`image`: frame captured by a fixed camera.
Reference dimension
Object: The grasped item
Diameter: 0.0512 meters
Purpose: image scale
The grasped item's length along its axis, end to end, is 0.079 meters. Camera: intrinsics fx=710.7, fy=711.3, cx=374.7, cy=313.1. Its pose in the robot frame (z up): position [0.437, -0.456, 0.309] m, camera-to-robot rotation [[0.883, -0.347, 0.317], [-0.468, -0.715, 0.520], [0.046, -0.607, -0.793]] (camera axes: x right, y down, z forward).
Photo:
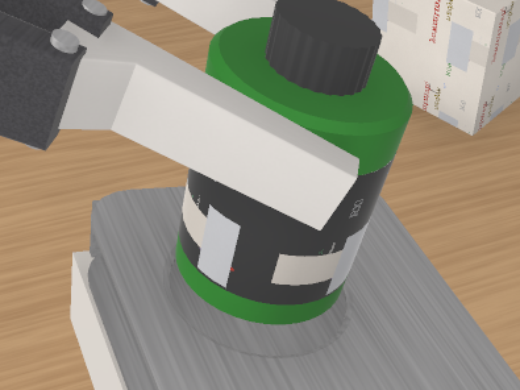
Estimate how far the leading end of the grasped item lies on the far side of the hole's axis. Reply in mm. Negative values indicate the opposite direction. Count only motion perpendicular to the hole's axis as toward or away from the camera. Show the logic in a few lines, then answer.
Leading end at (260, 266), hole at (262, 284)
Gap along the axis ≈ 8.7 mm
Pushed straight in, it lands at (255, 287)
Its miss has a component of 4.1 px towards the camera
Scale that way ≈ 2.15 px/mm
Offset = 4.1 / 2.15 = 1.9 mm
Answer: -1.9

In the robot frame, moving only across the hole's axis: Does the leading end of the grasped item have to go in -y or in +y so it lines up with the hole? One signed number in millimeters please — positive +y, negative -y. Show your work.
Move right ≈ 1.8 mm, along [0.80, -0.55, -0.25]
Move away from the camera ≈ 1.9 mm, along [0.52, 0.84, -0.16]
y: 1.8 × -0.55 + 1.9 × 0.84 = 0.6 mm
Answer: 0.6

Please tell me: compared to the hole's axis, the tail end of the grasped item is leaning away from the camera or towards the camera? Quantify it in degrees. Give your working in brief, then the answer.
If it were straight, the grasped item would be seen about 49° from end-on
It's seen about 49° from end-on
Its tail end leans 49 - 49 = 0°
Answer: 0 degrees

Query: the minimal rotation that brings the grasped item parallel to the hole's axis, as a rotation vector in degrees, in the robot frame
[0, 0, 0]

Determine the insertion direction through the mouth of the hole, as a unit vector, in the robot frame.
[-0.30, 0.00, -0.95]

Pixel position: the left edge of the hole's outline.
(173, 259)

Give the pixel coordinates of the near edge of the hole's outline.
(244, 348)

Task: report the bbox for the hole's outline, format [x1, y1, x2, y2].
[170, 226, 347, 352]

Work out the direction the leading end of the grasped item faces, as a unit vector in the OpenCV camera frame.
[-0.31, 0.68, 0.67]

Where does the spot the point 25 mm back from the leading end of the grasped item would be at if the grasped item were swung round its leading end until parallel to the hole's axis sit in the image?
(278, 202)

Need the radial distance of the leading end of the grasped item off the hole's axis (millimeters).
2.7
